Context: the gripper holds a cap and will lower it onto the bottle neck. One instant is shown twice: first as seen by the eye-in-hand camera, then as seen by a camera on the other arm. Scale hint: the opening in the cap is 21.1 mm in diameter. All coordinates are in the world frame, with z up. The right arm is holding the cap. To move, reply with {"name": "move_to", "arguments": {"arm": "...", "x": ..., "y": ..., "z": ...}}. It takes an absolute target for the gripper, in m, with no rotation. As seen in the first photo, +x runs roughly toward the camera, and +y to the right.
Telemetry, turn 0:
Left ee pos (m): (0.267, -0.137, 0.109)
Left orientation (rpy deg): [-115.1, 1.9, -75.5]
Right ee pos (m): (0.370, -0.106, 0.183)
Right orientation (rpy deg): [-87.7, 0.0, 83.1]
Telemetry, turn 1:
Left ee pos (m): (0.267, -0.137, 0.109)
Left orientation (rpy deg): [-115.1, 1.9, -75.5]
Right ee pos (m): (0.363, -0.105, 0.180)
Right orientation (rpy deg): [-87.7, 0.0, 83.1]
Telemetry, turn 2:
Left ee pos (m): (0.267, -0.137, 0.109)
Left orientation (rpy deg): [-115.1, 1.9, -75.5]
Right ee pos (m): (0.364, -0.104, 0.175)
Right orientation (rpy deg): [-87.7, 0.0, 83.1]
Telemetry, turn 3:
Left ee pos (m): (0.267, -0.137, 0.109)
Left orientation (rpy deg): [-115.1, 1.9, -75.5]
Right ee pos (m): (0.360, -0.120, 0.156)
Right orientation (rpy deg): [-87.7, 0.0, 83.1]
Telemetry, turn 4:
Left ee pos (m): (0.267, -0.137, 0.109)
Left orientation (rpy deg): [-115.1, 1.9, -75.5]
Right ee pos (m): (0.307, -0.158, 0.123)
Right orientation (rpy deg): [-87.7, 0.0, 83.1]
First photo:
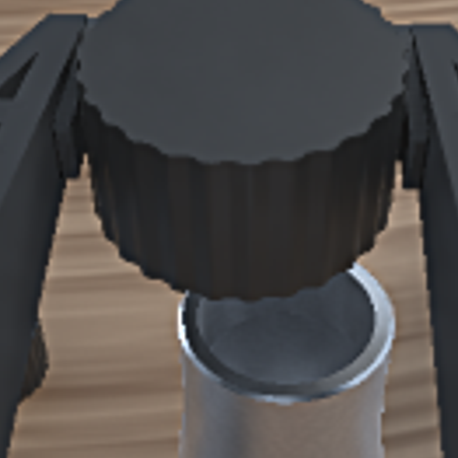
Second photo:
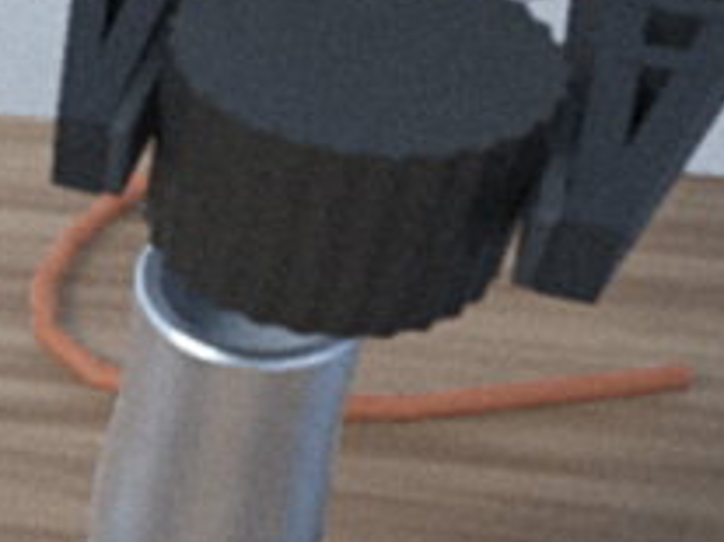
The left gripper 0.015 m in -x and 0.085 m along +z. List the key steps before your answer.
Now at (0.267, -0.137, 0.109)
Move by (-0.015, 0.000, 0.085)
x: 0.267 - 0.015 = 0.252
y: -0.137 + 0.000 = -0.137
z: 0.109 + 0.085 = 0.194
Final answer: {"name": "move_to", "arguments": {"arm": "left", "x": 0.252, "y": -0.137, "z": 0.194}}

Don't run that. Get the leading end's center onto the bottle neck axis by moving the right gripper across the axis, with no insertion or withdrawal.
{"name": "move_to", "arguments": {"arm": "right", "x": 0.313, "y": -0.154, "z": 0.123}}

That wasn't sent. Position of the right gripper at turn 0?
(0.370, -0.106, 0.183)
